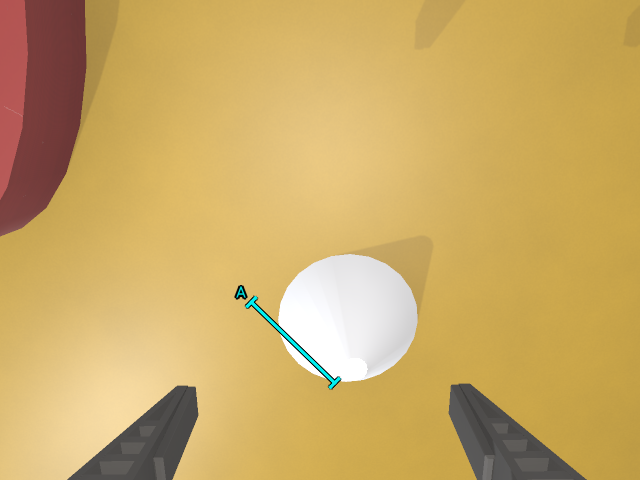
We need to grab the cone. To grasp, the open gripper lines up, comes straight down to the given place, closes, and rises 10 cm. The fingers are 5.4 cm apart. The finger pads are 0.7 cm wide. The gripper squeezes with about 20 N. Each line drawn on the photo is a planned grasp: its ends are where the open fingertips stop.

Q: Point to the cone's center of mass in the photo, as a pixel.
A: [349, 332]
